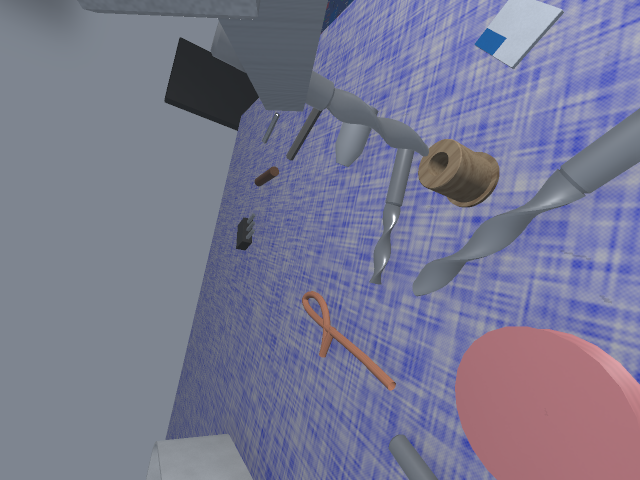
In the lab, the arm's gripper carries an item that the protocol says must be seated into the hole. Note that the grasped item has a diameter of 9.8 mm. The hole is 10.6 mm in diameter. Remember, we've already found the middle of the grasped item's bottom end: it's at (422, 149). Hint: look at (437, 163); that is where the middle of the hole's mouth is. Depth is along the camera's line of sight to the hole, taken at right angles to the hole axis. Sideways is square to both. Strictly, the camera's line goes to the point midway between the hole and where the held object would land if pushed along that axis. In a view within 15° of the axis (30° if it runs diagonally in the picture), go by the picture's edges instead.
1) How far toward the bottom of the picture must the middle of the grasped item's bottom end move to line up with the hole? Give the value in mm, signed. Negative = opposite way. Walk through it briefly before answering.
Leading end at (422, 149), hole at (437, 163)
Gap along the axis ≈ 11.5 mm
Pushed straight in, it lands at (441, 158)
Its miss has a component of 6.1 px toward the top of the picture
Scale that way ≈ 2.5 px/mm
Offset = 6.1 / 2.5 = 2.4 mm
Final answer: +2.4
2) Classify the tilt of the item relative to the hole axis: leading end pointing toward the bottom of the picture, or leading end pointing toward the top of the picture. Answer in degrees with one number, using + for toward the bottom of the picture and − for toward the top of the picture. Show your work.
Leading end at (422, 149)
50 mm back along its center line: (320, 93)
If it were straight, that would be at (320, 96)
The difference has a component of 2.2 px toward the top of the picture
At about 3.26 px/mm, that's 2.2 / 3.26 = 0.7 mm
Its tail end leans asin(0.7 / 50) = 1° that way, so its leading end points toward the bottom of the picture
Final answer: +1
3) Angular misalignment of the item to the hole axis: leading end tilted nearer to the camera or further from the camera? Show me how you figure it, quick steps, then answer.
Leading end at (422, 149)
50 mm back along its center line: (320, 93)
If it were straight, that would be at (320, 96)
The difference has a component of 1.5 px further from the camera
At about 1.1 px/mm, that's 1.5 / 1.1 = 1.4 mm
Its tail end leans asin(1.4 / 50) = 2° that way, so its leading end points nearer to the camera
Final answer: nearer
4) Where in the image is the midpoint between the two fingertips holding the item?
(286, 88)
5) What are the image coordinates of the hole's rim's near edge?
(445, 167)
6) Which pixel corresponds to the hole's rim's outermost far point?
(430, 159)
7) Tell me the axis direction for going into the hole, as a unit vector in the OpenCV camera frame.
[0.84, 0.21, 0.49]
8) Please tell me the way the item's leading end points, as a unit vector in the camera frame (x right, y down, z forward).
[0.85, 0.23, 0.48]
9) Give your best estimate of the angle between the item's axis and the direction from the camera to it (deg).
51
